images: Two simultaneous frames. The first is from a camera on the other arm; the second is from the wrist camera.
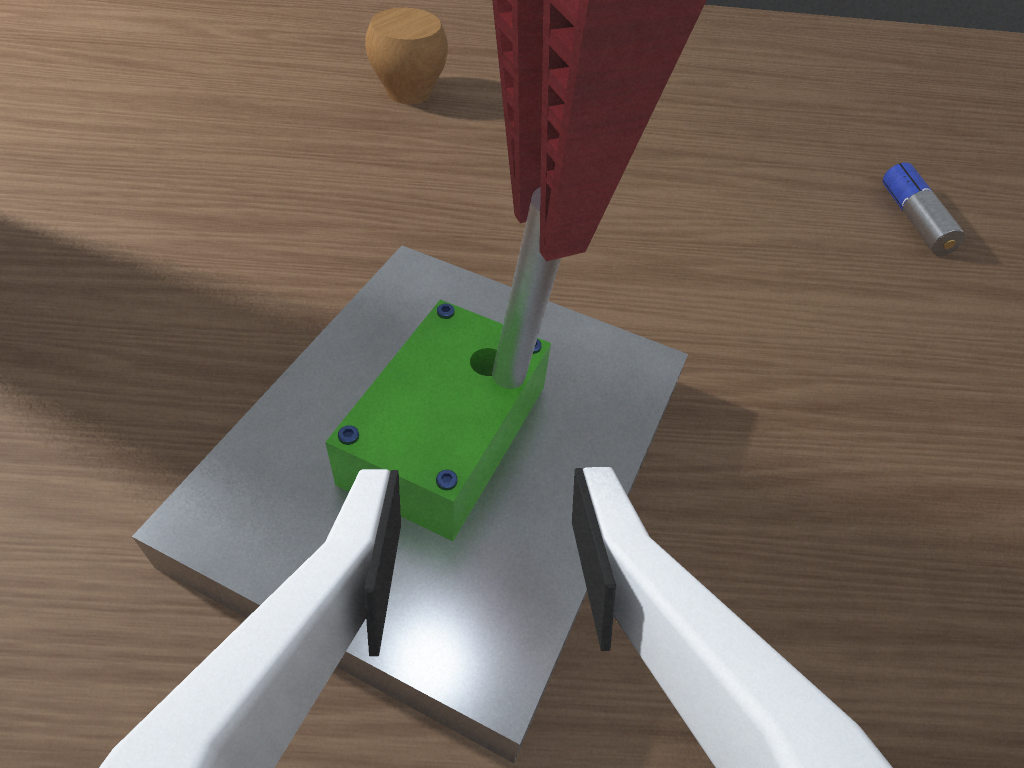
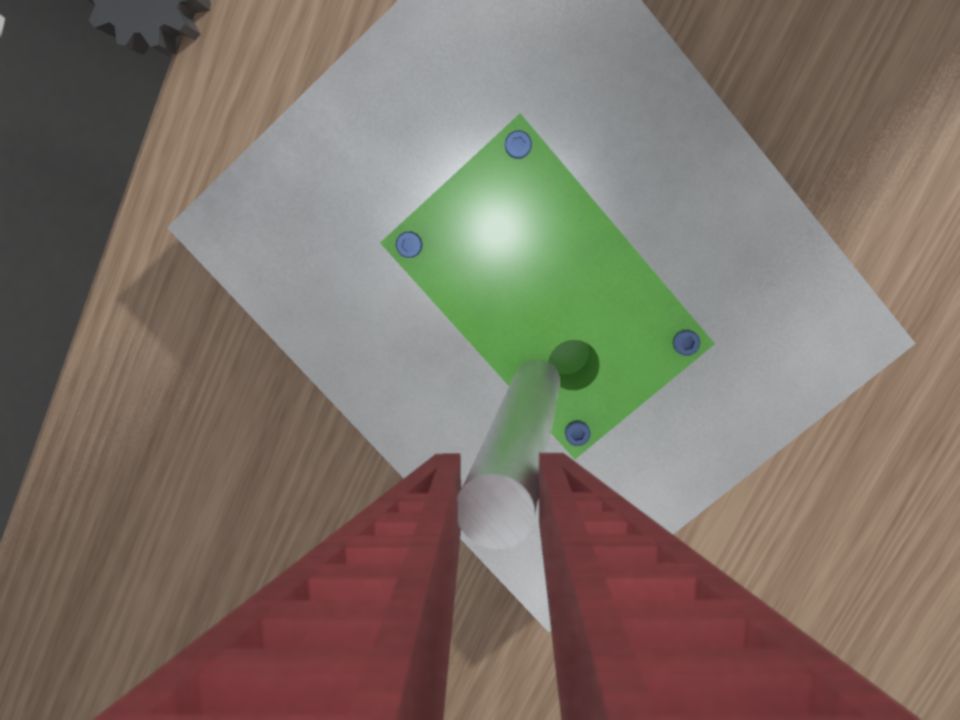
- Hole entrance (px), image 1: [488, 361]
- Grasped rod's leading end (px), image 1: [508, 374]
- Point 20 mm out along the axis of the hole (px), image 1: [490, 323]
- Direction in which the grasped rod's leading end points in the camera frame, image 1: [-0.15, 0.54, 0.83]
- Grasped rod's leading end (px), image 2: [537, 381]
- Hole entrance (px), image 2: [573, 365]
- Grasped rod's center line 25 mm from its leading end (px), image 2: [528, 407]
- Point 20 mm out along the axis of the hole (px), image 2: [582, 381]
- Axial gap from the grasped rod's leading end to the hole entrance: 1.9 mm
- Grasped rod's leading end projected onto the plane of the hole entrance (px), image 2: [536, 379]
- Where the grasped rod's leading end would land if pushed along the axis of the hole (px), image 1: [508, 378]
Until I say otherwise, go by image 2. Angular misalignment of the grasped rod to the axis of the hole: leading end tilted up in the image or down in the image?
Up
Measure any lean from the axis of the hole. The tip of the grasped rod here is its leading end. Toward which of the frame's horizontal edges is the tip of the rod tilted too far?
Toward the top edge
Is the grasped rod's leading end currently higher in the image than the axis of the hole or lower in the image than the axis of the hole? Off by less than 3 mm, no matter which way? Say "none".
Lower
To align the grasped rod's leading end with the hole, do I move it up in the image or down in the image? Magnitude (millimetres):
3.9 mm up
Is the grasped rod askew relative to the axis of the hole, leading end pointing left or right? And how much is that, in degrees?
7.5 deg right
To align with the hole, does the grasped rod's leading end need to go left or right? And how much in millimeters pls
9.7 mm right
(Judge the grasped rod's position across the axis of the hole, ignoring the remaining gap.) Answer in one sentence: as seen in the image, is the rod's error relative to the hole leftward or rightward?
Its error is leftward.
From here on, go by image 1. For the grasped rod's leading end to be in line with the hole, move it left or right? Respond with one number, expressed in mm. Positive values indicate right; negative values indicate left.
-7.8
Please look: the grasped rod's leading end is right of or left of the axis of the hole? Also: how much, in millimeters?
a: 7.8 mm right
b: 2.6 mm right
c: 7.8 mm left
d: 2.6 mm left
a
